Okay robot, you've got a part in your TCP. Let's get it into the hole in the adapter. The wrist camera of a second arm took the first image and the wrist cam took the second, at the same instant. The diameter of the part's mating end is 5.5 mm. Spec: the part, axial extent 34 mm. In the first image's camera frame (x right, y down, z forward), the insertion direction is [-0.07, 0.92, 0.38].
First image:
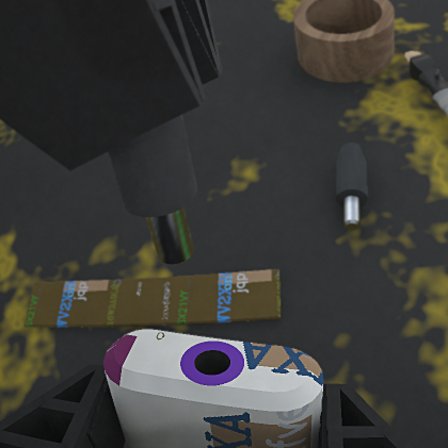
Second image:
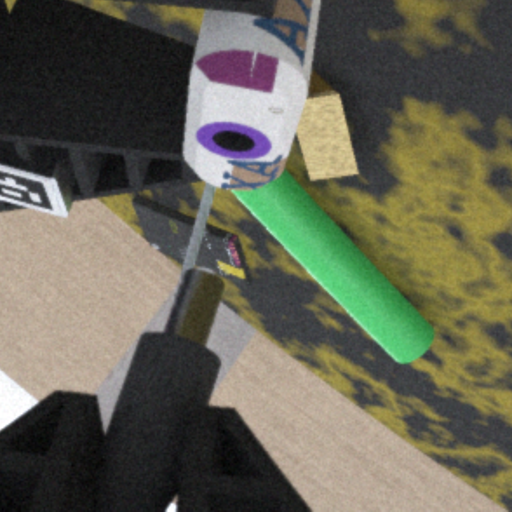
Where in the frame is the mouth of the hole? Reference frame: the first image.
(212, 362)

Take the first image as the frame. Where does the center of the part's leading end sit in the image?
(177, 256)

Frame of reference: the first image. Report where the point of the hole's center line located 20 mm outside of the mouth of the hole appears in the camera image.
(203, 266)

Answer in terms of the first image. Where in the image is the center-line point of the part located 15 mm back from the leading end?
(153, 169)

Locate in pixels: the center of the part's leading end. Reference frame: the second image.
(206, 274)

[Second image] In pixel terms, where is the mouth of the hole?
(233, 141)

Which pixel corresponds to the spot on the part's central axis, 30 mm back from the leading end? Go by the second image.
(132, 495)

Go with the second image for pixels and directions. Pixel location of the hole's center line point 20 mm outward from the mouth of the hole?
(210, 272)

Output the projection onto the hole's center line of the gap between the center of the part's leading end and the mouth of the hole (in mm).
21.7 mm

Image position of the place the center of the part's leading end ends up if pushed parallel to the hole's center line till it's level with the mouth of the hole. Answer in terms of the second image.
(232, 128)

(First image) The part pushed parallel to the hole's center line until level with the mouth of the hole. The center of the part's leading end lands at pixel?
(190, 361)

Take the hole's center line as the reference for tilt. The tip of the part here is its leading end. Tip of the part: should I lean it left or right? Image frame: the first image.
Left.

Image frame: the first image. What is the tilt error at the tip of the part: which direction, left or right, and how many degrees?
Right, 8.2°

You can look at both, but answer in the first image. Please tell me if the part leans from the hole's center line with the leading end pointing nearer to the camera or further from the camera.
further

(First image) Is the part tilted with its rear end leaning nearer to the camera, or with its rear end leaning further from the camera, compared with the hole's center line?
nearer
